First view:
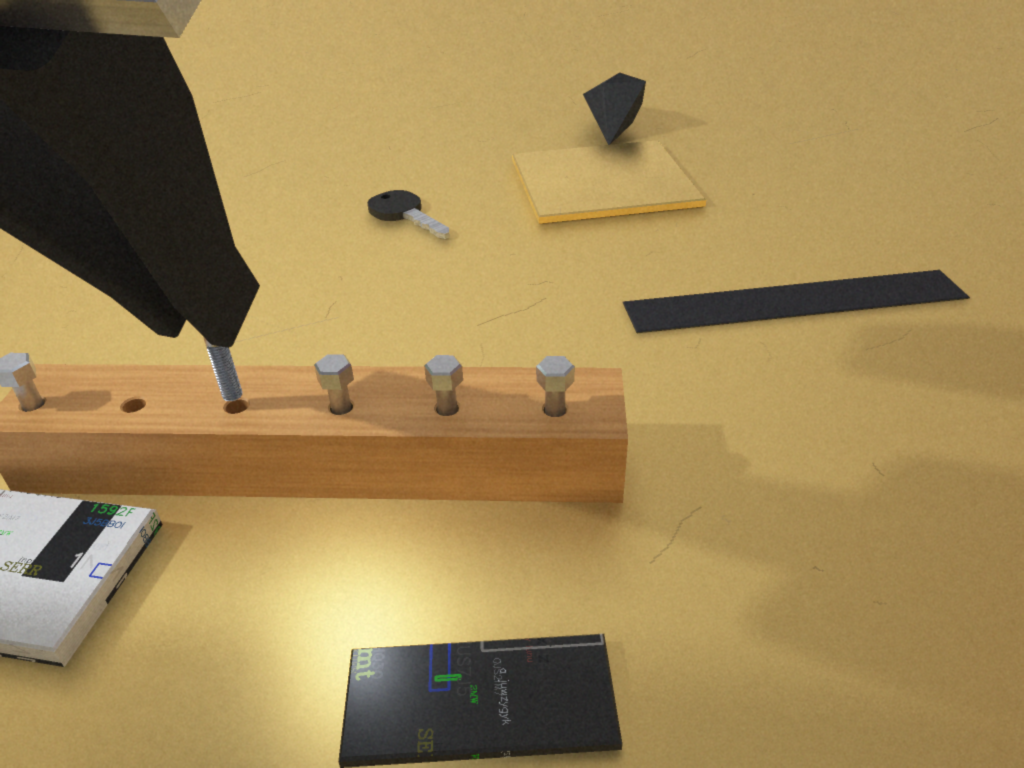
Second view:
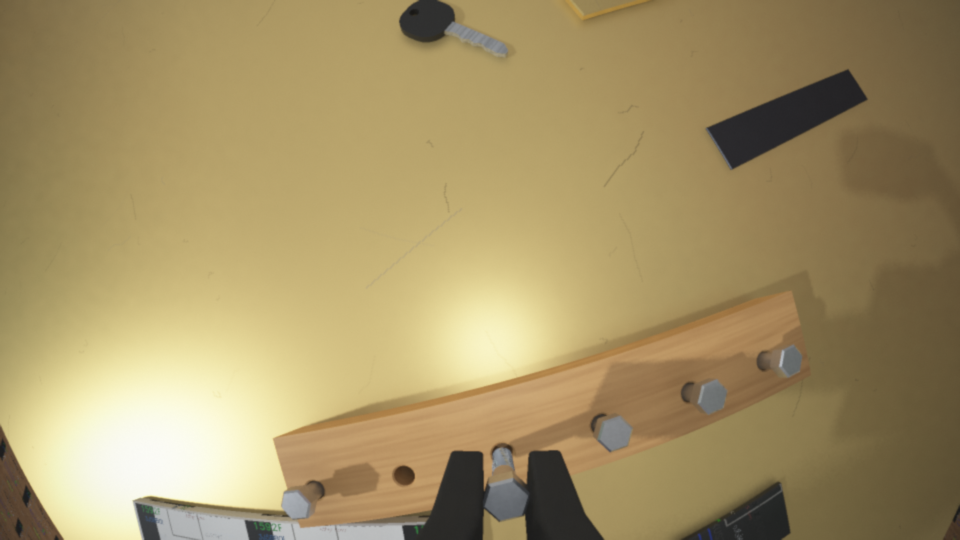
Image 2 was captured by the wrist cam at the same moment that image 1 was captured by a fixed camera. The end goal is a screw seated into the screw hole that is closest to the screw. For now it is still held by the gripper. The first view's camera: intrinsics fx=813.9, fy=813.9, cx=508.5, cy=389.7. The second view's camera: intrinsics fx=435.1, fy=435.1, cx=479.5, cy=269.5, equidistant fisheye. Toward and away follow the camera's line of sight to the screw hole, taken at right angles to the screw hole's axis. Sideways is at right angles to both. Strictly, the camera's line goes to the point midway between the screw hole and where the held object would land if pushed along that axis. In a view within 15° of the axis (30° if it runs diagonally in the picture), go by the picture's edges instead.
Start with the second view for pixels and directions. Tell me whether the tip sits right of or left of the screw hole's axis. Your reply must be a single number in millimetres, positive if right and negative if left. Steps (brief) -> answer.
Tip at [502, 456], screw hole at [503, 453]
Gap along the axis ≈ 3.0 mm
Pushed straight in, it lands at [501, 453]
Its miss has a component of 1.2 px left
Scale that way ≈ 3.95 px/mm
Offset = 1.2 / 3.95 = 0.3 mm
Answer: -0.3
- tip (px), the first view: [232, 395]
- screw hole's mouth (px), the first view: [236, 405]
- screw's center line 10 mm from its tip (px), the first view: [222, 363]
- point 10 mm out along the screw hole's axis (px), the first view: [226, 373]
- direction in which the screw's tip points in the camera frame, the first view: [0.03, 0.78, 0.62]
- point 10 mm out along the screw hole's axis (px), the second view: [504, 464]
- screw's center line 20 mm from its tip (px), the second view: [504, 480]
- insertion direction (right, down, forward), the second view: [0.03, 0.18, 0.98]
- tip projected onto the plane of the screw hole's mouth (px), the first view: [235, 405]
